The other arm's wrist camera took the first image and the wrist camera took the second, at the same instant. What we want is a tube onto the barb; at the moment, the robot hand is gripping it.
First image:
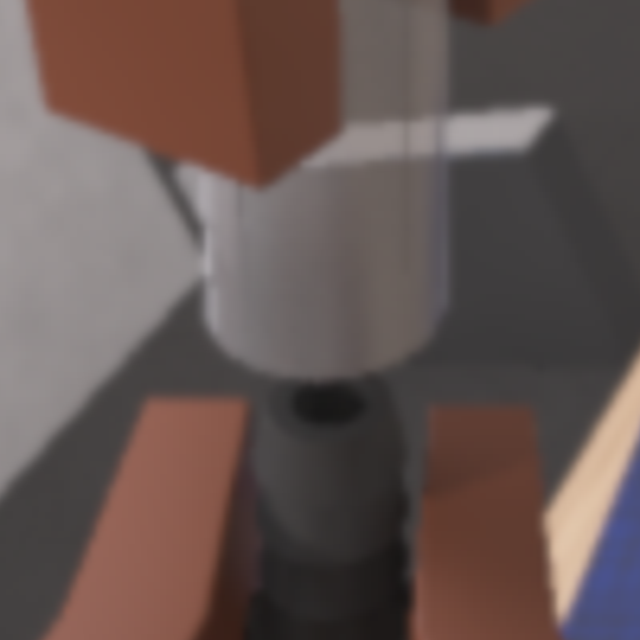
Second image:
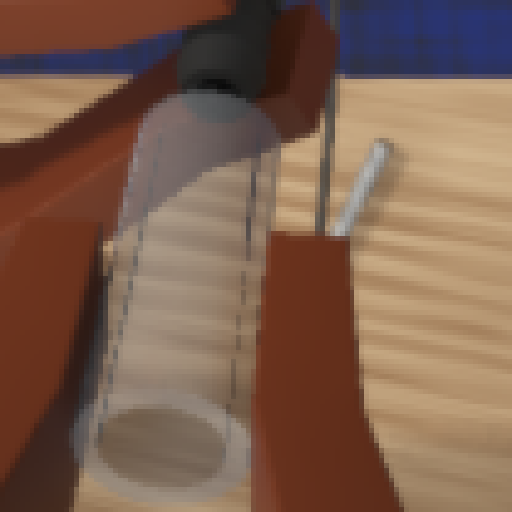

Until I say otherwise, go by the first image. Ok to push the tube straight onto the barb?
Yes. It's lined up and straight, so push it straight on.
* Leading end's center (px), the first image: (327, 306)
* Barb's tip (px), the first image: (329, 400)
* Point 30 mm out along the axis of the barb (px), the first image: (320, 57)
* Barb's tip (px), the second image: (217, 96)
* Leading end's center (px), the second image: (209, 143)
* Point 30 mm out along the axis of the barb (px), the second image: (187, 283)
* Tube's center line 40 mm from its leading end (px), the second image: (163, 438)
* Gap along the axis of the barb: 0.0086 m
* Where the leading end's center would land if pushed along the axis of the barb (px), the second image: (217, 96)
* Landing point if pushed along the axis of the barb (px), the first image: (330, 400)

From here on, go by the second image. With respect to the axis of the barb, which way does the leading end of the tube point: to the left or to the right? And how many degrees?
0°

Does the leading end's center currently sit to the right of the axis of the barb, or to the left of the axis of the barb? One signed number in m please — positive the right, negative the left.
0.0000

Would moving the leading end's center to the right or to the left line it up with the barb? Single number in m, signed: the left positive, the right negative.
0.0000
